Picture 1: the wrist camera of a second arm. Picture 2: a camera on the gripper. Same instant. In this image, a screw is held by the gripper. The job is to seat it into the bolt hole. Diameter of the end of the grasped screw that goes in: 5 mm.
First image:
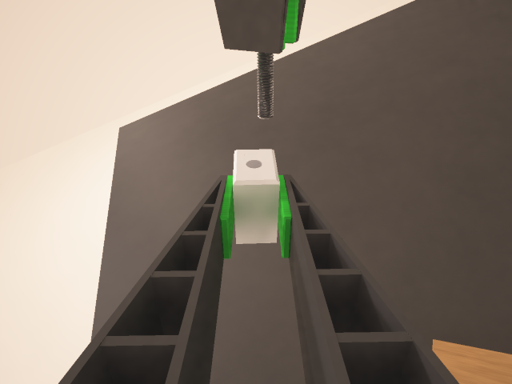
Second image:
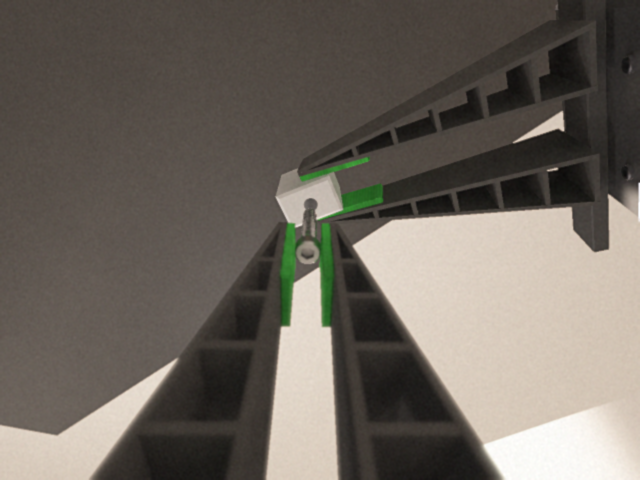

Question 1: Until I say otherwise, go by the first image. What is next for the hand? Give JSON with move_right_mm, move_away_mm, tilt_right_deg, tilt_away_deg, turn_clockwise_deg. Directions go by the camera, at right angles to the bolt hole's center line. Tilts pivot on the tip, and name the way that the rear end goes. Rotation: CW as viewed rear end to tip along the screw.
{"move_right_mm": -3.8, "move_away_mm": 1.4, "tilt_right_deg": 1, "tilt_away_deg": -1, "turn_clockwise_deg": 0}
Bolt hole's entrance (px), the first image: [254, 164]
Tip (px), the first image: [265, 116]
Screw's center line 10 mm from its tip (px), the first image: [265, 84]
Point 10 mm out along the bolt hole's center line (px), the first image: [253, 138]
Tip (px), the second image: [310, 214]
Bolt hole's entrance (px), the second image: [310, 204]
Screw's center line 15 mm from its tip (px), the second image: [308, 234]
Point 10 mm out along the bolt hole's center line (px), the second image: [310, 214]
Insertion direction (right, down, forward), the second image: [-0.01, -0.46, 0.89]
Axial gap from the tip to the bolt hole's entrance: 18.7 mm
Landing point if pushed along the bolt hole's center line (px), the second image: [310, 195]
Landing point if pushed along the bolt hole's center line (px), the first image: [264, 166]
